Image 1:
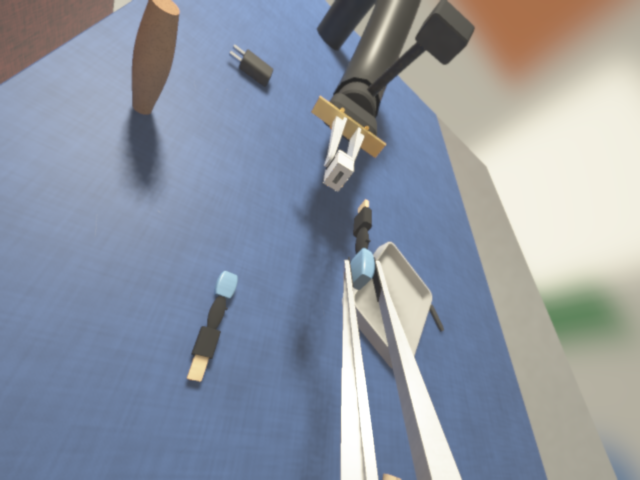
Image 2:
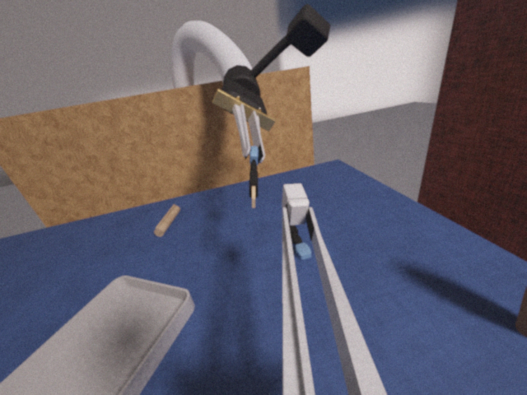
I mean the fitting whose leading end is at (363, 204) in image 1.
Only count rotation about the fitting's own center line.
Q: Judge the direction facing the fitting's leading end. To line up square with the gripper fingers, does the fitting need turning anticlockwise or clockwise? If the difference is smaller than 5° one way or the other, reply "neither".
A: clockwise

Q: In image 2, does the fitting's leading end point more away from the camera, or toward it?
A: toward

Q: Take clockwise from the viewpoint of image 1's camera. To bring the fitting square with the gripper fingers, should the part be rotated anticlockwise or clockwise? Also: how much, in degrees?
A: 29° anticlockwise
